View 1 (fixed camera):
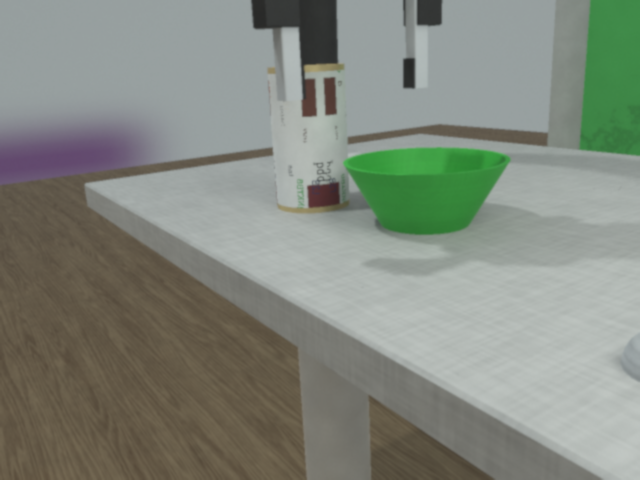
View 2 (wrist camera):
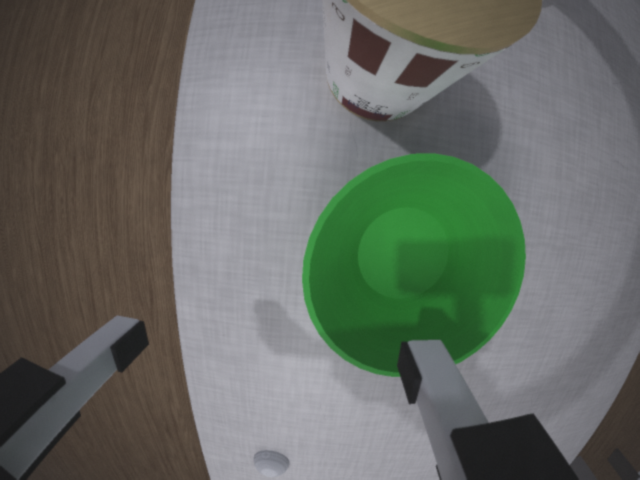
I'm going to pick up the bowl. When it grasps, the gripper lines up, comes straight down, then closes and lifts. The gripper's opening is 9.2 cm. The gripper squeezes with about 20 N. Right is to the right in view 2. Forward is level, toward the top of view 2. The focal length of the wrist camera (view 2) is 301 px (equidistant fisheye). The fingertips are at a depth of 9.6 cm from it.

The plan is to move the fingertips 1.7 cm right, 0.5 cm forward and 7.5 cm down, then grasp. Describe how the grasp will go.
It swings in the fingers, since they grip too far from its center of mass.

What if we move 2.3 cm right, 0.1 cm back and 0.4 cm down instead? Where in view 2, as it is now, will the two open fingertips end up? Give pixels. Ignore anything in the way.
(203, 337) and (455, 346)

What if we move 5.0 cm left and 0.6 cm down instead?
(74, 311) and (256, 342)

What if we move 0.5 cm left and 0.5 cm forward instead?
(133, 319) and (384, 342)

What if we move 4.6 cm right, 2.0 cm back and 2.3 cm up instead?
(255, 434) and (523, 419)

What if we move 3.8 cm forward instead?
(129, 234) and (410, 245)

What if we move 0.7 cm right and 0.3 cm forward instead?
(159, 328) and (418, 346)

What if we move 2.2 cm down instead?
(172, 308) and (388, 323)

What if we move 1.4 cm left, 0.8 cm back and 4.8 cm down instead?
(175, 300) and (350, 313)
